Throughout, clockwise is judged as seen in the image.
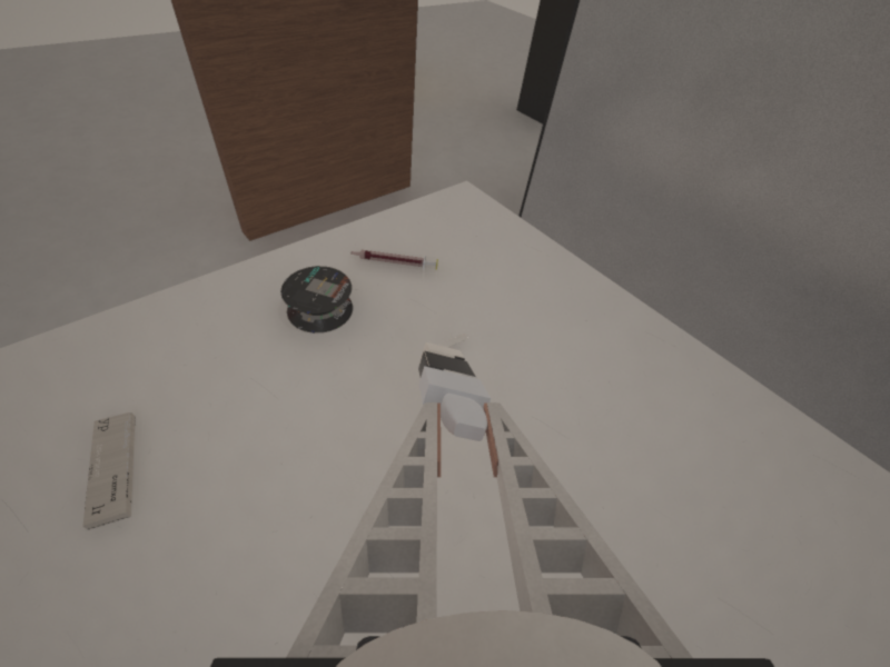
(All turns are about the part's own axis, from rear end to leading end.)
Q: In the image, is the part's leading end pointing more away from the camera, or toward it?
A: away

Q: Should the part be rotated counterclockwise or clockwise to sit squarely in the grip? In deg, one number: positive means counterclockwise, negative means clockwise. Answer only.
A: 16
